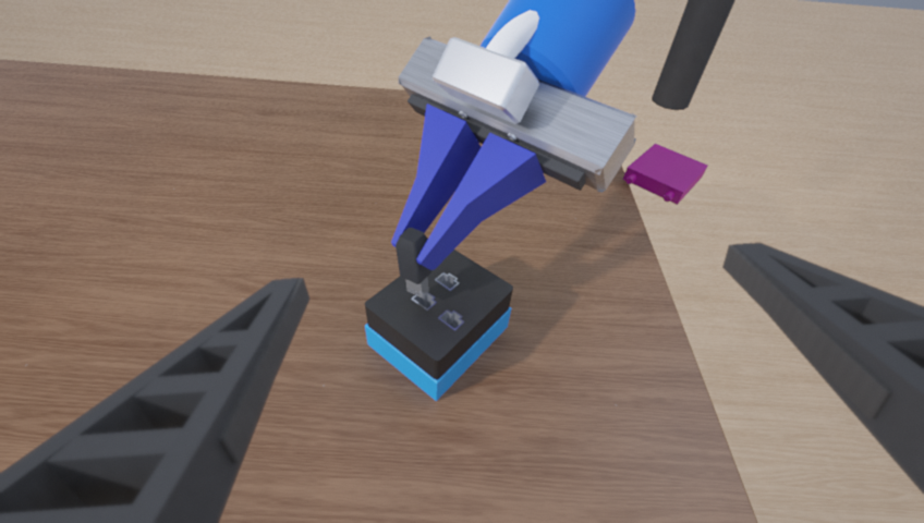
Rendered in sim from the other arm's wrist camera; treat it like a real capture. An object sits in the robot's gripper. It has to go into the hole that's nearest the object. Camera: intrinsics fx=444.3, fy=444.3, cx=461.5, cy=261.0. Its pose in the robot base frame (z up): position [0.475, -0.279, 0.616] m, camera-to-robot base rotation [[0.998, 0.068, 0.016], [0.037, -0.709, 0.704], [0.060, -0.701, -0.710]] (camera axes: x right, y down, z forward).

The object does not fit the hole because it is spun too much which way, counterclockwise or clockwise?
counterclockwise

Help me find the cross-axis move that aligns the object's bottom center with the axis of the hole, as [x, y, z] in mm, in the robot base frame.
[3.5, 0.5, 0.0]

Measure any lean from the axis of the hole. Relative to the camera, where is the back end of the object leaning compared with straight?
Away from the camera

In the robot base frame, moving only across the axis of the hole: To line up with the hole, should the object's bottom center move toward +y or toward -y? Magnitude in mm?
0.5 mm +y

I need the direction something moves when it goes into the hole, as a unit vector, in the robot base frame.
[0.00, 0.00, -1.00]

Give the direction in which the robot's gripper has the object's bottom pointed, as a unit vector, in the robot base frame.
[0.07, -0.06, -1.00]

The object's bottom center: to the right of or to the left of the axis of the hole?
left

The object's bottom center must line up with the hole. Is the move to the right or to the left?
right

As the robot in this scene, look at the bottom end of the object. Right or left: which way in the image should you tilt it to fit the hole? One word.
left

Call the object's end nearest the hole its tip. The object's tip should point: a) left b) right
a
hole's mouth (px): [423, 300]
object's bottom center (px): [418, 291]
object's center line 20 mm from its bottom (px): [415, 267]
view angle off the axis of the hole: 40°
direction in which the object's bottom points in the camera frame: [0.01, 0.74, 0.67]
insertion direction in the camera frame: [-0.06, 0.70, 0.71]
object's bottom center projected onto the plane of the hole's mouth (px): [418, 300]
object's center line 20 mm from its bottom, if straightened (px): [417, 268]
